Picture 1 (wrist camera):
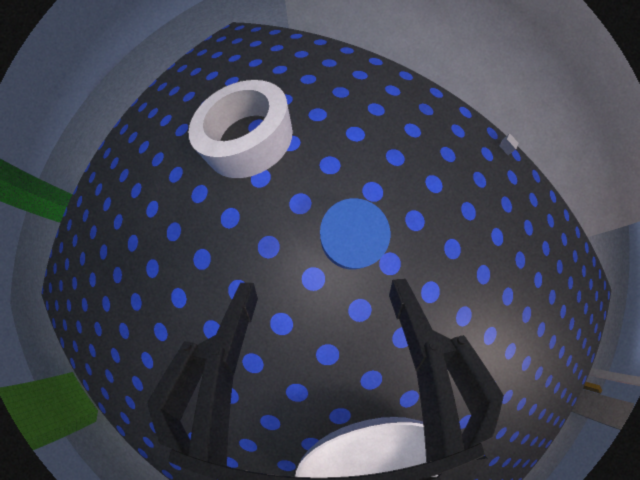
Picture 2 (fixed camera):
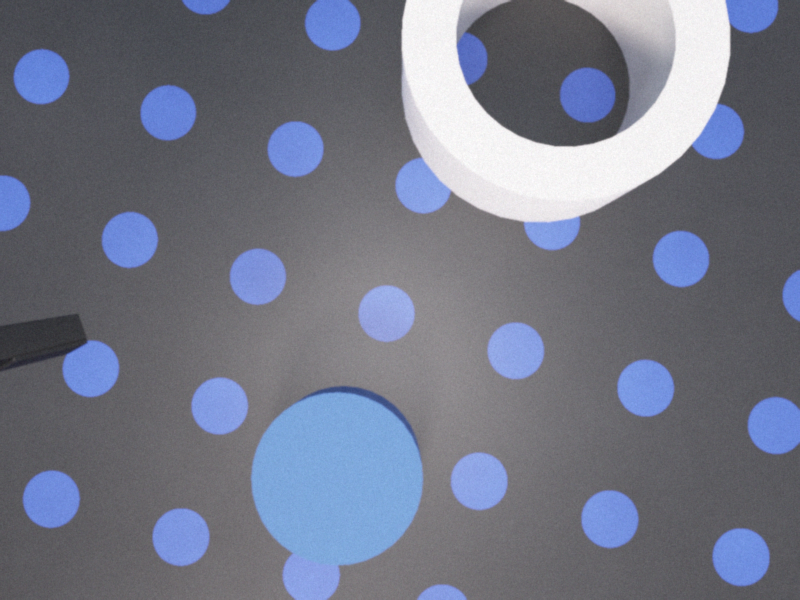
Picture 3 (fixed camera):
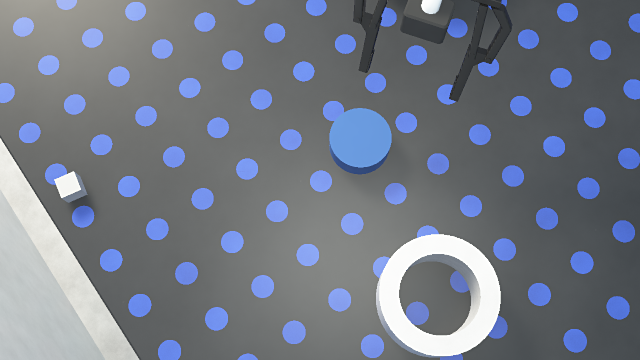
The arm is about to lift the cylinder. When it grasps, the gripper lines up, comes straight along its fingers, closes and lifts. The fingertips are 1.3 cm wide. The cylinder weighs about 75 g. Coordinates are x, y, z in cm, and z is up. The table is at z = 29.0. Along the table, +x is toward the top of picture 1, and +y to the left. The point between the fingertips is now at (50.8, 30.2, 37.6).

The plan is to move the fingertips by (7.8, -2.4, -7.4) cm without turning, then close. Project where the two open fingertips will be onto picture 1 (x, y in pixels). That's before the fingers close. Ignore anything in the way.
(306, 206) and (386, 205)

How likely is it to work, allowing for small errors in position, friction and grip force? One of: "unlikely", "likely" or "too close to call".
likely

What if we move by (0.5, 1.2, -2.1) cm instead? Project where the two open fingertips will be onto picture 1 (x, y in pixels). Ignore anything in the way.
(249, 282) and (364, 280)

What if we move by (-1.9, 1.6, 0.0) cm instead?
(232, 319) and (364, 320)

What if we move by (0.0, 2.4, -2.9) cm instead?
(236, 287) and (345, 287)

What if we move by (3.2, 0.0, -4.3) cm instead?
(273, 248) and (373, 246)

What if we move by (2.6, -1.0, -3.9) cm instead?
(284, 255) and (387, 252)

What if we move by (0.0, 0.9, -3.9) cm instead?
(260, 288) and (364, 286)
